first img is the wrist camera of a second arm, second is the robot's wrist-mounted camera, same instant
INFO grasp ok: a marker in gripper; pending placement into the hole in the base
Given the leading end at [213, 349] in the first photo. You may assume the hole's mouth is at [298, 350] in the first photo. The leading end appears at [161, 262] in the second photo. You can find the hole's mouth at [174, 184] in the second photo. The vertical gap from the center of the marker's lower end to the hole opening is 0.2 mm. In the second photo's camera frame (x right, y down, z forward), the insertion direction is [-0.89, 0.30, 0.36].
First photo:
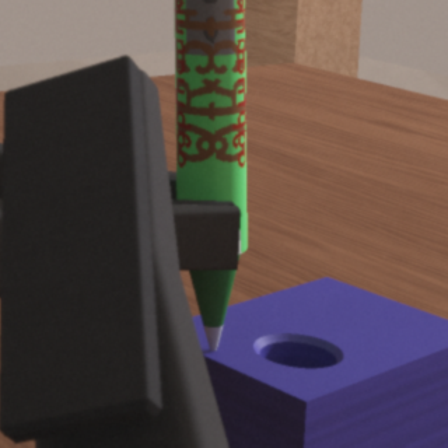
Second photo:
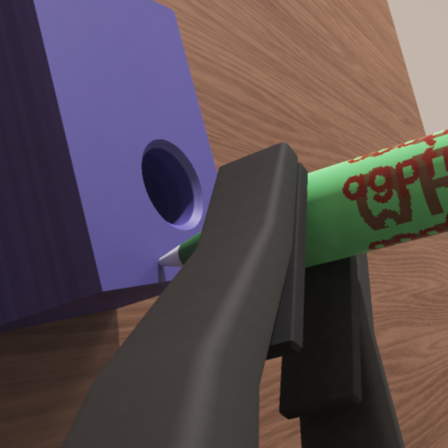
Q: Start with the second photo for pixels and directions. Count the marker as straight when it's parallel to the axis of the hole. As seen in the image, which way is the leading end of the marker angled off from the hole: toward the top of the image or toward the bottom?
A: top
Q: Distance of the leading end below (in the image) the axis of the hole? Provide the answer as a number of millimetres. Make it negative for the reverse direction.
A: 11.9
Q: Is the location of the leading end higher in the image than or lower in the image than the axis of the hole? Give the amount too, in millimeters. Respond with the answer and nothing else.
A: lower, 11.9 mm
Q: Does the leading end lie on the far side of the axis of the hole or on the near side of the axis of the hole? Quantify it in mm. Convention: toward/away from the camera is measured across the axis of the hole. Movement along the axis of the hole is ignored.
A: near side, 12.1 mm
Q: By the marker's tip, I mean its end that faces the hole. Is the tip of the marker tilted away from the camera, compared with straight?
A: Yes
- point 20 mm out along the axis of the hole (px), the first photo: [304, 250]
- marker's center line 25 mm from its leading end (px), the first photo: [211, 223]
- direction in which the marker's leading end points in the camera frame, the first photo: [0.02, 0.99, 0.10]
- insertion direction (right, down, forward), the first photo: [-0.04, 0.99, 0.10]
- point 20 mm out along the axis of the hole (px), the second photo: [268, 147]
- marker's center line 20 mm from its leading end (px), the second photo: [263, 233]
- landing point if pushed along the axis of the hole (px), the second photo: [160, 262]
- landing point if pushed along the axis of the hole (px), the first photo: [213, 350]
